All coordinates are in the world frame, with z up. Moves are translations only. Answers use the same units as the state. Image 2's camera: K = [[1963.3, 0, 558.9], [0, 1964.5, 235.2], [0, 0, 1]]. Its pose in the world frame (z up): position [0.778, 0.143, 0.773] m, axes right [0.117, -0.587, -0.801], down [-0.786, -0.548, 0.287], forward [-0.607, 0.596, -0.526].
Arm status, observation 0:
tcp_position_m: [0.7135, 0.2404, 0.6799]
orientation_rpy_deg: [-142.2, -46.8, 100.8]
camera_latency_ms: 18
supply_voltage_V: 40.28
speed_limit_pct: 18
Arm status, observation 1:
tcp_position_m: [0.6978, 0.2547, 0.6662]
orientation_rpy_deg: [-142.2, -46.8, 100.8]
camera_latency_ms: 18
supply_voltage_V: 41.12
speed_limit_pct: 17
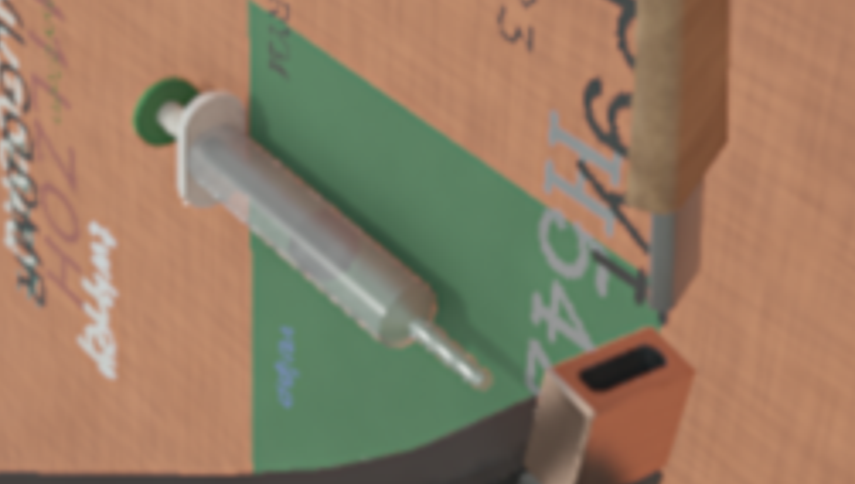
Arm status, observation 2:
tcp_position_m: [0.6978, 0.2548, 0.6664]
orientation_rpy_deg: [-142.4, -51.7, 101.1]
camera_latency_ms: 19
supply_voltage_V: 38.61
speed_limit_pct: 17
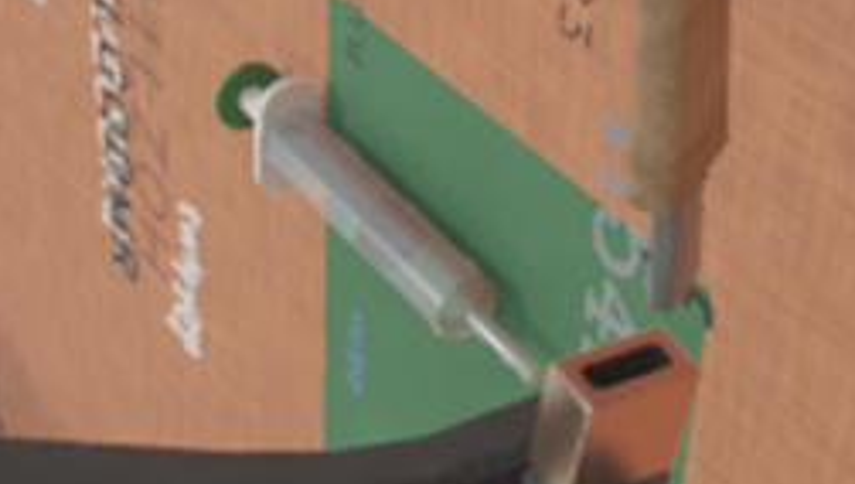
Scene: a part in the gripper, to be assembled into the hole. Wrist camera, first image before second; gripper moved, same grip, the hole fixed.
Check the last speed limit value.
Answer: 17%
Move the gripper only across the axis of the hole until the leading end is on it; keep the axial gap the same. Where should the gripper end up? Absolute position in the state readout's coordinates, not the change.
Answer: [0.6981, 0.2584, 0.6662]
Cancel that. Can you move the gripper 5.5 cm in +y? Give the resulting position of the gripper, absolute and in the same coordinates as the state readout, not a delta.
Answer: [0.6978, 0.3098, 0.6664]
